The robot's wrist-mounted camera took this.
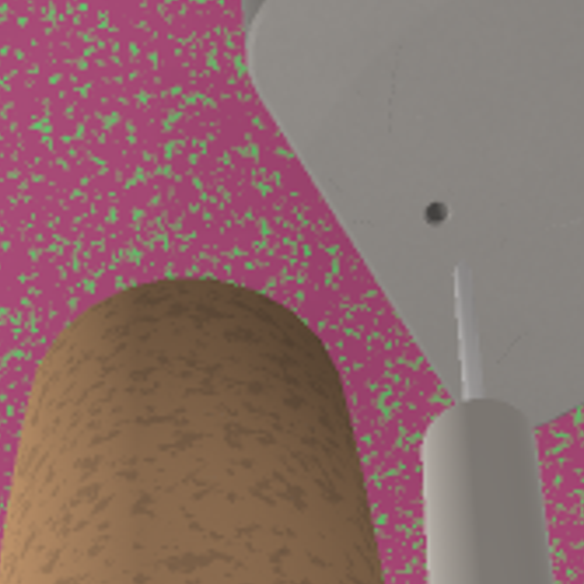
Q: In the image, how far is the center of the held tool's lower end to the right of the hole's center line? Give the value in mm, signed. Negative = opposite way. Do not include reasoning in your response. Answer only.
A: +1.2

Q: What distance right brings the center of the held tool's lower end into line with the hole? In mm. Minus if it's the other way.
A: -1.2

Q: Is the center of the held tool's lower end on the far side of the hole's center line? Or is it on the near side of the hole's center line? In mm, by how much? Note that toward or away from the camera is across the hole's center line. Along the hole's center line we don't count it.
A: 0.4 mm to the far side

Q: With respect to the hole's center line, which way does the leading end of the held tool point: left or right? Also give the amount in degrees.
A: 4° right

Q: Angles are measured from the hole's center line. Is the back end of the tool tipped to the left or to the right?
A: left
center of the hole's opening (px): (438, 213)
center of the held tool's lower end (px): (461, 260)
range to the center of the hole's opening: 21.0 cm
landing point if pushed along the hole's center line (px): (449, 213)
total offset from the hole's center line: 1.2 mm
